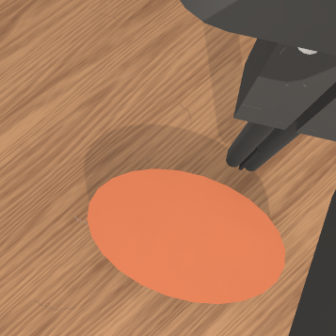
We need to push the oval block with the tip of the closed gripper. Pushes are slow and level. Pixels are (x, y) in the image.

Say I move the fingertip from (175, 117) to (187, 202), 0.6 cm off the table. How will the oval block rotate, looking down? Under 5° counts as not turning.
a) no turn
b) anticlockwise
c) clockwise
a
